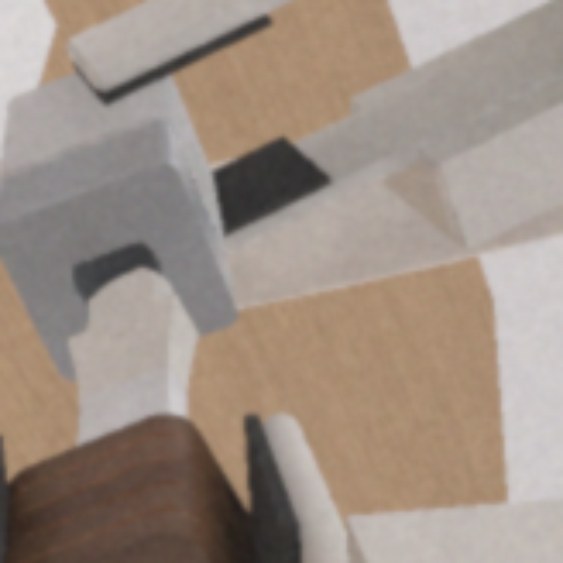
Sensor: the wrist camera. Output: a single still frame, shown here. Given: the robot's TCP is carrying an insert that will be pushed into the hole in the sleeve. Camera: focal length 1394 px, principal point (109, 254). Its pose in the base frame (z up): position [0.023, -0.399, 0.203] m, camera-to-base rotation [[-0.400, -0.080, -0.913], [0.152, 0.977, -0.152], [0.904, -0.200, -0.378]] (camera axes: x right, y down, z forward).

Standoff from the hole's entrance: 3 mm
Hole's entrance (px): (116, 276)
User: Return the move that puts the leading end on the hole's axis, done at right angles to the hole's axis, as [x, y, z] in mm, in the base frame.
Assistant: [0.3, 0.3, -1.8]
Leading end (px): (132, 284)
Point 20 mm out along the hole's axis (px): (120, 376)
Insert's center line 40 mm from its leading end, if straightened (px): (146, 520)
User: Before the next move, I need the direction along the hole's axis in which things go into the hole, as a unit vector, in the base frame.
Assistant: [-0.76, -0.60, -0.25]
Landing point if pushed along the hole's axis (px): (131, 271)
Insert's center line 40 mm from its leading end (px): (134, 523)
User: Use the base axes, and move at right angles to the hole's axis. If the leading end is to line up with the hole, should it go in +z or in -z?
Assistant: -z
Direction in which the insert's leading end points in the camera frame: [0.01, -0.48, 0.88]
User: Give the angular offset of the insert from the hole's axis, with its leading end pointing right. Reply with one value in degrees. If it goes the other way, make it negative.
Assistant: 1.5
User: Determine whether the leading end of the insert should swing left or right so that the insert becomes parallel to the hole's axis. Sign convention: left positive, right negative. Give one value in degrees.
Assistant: 1.5
